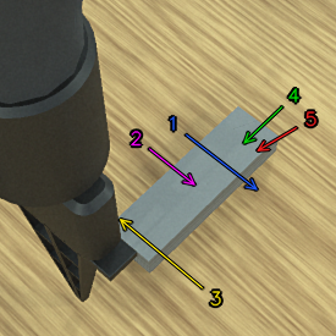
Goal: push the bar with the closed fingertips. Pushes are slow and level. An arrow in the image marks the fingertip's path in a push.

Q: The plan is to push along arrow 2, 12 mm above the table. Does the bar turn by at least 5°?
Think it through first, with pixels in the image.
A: The push goes from (149, 148) to (194, 184).
In the image, it goes mostly right.
The center of mass is at (195, 187).
The push's line passes through the center of mass.
Pushing right, through the center of mass, slides it with almost no turn.
Answer: No
